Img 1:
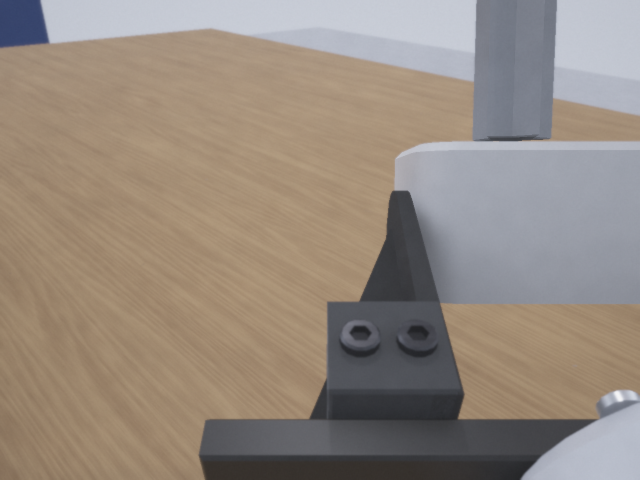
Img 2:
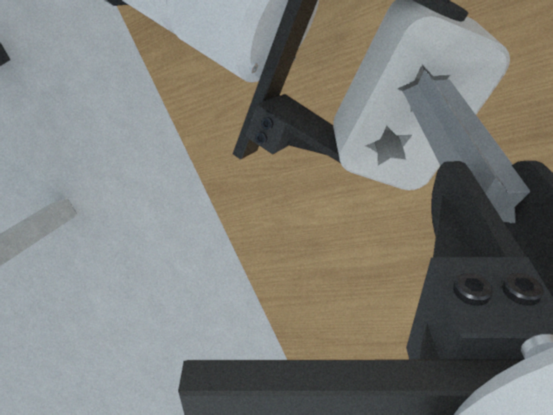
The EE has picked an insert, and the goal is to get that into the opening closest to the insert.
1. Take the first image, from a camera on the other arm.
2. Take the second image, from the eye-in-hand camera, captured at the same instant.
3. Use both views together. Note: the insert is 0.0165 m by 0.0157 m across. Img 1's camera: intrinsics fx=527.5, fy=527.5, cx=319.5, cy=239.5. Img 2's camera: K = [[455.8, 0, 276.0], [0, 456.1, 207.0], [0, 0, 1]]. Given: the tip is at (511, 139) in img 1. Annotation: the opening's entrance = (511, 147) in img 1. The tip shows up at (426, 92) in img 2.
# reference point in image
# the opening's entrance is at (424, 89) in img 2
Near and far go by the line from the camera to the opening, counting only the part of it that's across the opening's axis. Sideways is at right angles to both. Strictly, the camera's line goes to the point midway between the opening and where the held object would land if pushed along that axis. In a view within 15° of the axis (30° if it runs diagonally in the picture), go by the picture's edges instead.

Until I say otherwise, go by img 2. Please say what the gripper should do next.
It's lined up and straight, so slide it straight in.
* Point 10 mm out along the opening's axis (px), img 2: (431, 101)
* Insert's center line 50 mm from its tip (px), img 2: (472, 168)
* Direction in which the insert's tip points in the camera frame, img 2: [0.01, -0.62, 0.79]
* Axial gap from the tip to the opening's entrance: 1.7 mm
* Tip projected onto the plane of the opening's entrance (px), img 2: (425, 90)
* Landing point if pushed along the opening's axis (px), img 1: (511, 147)
